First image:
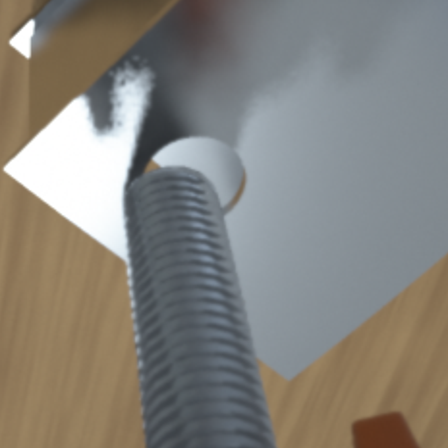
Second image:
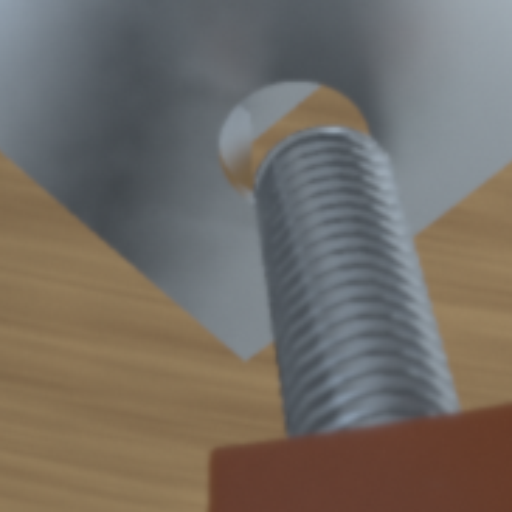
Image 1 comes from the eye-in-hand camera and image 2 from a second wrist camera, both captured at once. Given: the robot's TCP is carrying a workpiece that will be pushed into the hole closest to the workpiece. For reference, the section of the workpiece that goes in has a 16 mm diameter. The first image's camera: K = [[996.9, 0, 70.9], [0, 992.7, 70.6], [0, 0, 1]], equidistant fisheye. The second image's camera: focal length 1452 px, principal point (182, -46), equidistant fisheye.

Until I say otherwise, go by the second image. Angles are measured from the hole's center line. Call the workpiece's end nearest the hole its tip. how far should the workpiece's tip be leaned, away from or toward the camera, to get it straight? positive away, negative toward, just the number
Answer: +2°
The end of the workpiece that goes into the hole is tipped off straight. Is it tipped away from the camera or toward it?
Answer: toward
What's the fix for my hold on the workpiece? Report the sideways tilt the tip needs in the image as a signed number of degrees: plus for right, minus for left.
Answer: 3°
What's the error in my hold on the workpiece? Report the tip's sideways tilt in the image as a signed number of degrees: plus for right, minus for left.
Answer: -3°
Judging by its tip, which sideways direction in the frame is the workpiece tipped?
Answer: Left
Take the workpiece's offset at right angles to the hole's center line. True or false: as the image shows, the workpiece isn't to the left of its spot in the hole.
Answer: True
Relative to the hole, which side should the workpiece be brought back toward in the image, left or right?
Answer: Left
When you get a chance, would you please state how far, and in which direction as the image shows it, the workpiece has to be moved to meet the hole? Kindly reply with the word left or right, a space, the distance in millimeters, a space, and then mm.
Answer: left 2.8 mm
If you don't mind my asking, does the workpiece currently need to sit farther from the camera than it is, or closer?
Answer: closer
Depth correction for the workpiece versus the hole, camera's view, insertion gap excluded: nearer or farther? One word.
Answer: nearer
